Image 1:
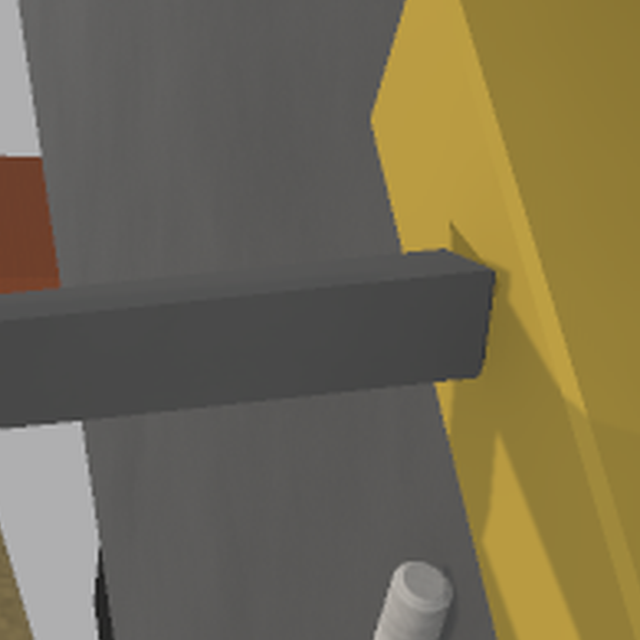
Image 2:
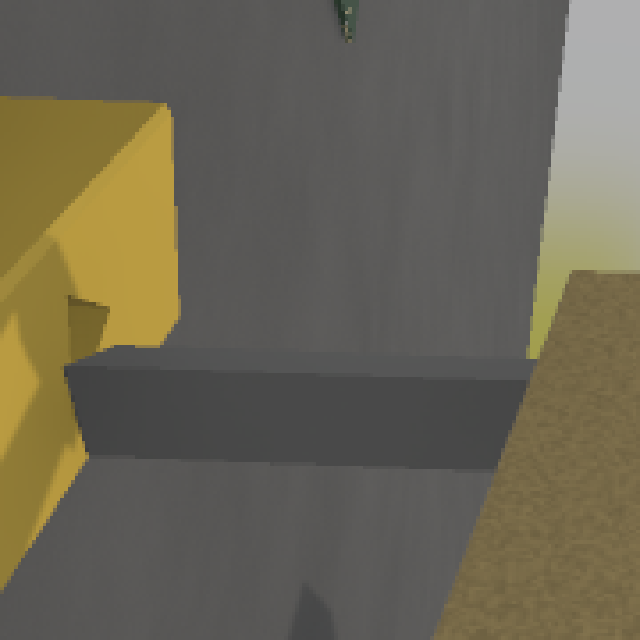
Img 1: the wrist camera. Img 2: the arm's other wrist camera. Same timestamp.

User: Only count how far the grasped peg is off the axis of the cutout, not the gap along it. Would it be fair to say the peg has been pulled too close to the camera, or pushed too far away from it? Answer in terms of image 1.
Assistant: pulled
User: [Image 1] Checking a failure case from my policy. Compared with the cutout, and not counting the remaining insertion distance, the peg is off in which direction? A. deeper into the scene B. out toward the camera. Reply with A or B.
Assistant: B
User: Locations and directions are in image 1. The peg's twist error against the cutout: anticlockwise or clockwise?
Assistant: The twist error is anticlockwise.
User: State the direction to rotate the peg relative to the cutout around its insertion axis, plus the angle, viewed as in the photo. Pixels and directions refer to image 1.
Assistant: clockwise, 13°
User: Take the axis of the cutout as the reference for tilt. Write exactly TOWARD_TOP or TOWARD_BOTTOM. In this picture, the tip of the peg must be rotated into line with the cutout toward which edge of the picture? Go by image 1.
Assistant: TOWARD_BOTTOM
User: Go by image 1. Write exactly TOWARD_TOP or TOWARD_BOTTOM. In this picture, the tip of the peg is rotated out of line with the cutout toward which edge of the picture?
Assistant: TOWARD_TOP
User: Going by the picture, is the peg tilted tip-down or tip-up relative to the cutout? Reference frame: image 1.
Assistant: tip-up
